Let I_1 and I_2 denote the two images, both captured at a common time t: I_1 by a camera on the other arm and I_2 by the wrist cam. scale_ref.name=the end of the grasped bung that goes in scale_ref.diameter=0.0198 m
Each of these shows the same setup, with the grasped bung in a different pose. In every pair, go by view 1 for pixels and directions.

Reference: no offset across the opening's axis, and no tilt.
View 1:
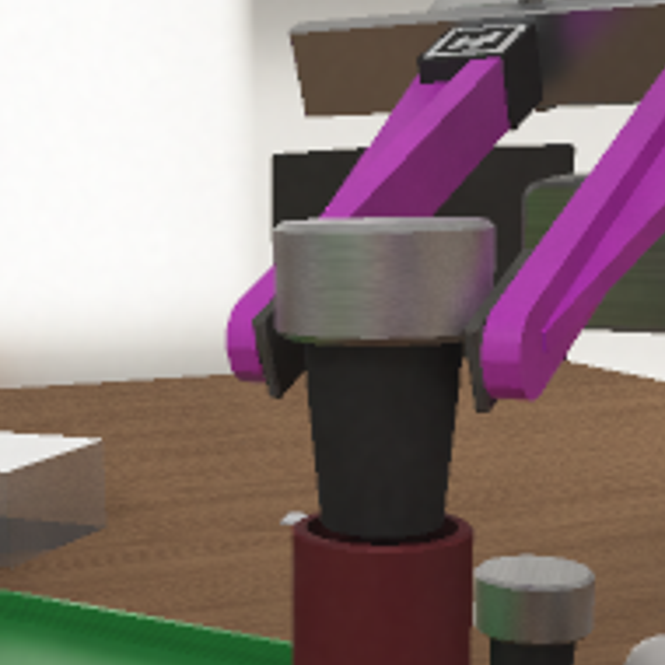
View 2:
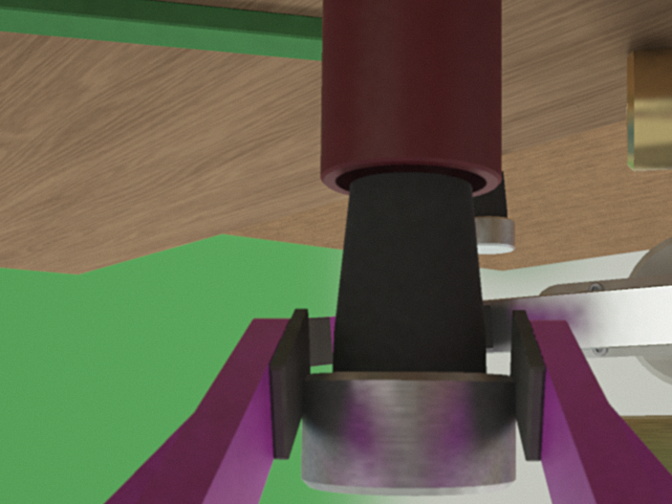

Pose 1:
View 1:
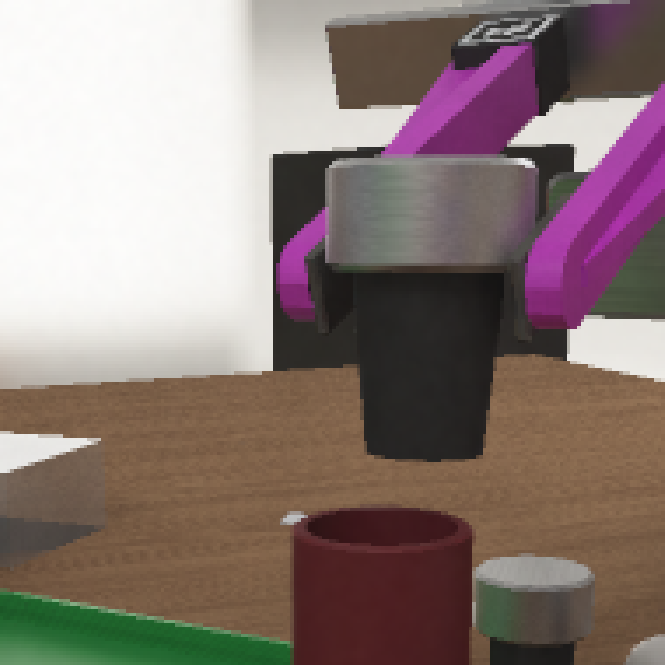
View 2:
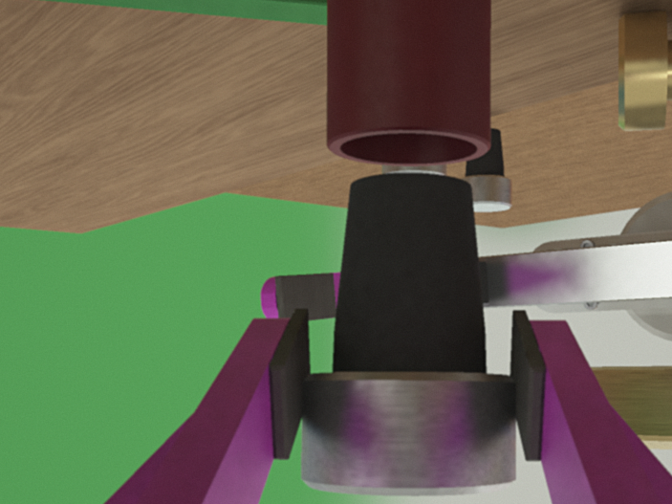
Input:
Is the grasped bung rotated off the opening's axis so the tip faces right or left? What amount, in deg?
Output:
Left, 1 deg
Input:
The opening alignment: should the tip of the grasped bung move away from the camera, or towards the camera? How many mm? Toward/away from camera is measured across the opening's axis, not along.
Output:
Towards, 11.0 mm
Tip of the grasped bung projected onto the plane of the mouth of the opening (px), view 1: x=423, y=507

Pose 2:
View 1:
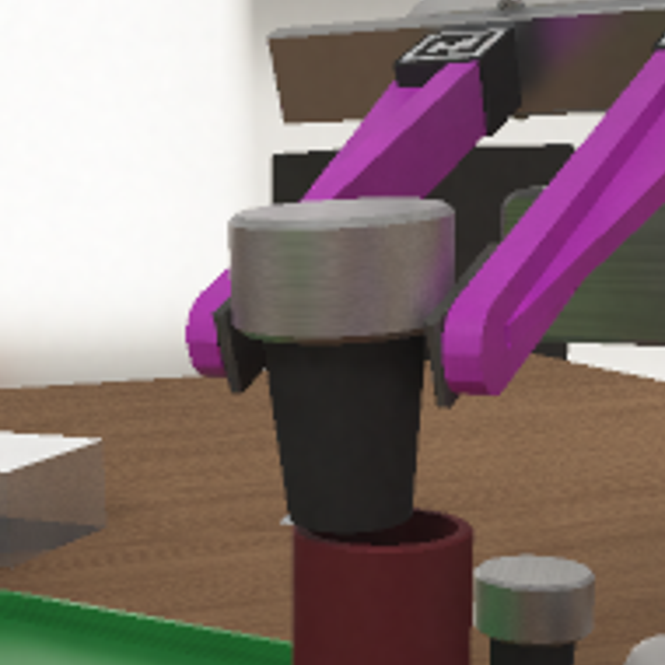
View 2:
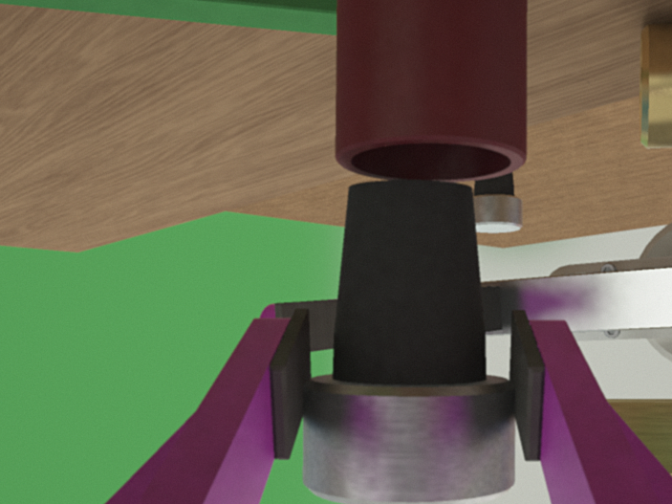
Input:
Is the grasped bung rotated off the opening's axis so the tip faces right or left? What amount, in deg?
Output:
Right, 2 deg
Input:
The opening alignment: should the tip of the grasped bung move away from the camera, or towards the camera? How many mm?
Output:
Away, 2.7 mm
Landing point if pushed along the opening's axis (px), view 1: x=350, y=530

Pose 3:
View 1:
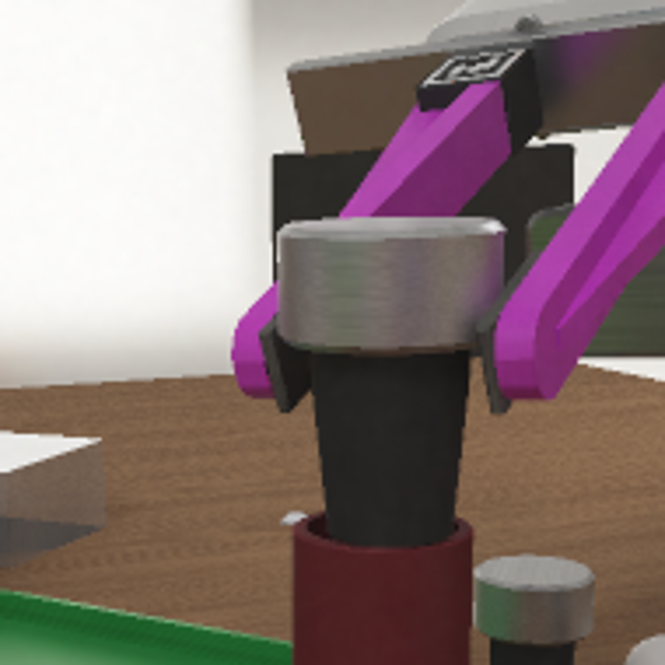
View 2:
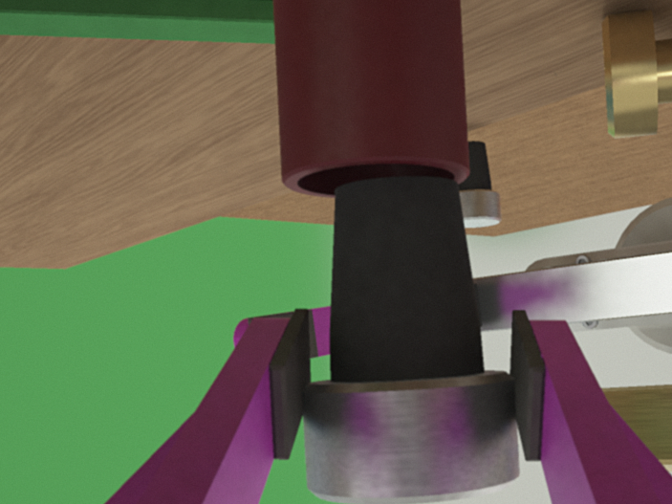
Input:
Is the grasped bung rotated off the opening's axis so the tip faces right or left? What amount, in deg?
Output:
0 deg
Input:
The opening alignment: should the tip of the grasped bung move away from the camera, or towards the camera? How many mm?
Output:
Away, 3.7 mm
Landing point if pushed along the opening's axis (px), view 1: x=390, y=533
